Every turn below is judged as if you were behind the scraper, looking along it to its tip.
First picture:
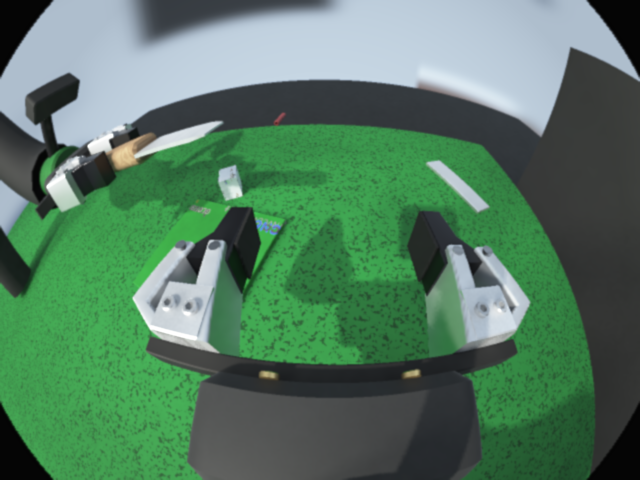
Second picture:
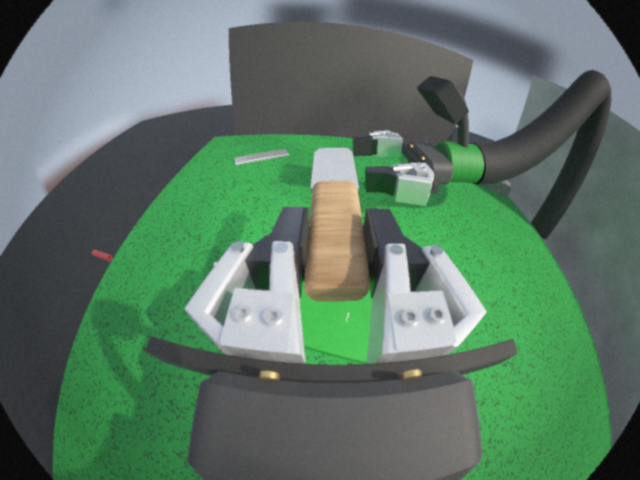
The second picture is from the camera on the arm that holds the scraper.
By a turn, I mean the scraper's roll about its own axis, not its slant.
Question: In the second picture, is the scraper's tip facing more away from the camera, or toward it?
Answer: away

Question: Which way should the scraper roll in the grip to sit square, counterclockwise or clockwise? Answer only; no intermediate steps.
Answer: clockwise
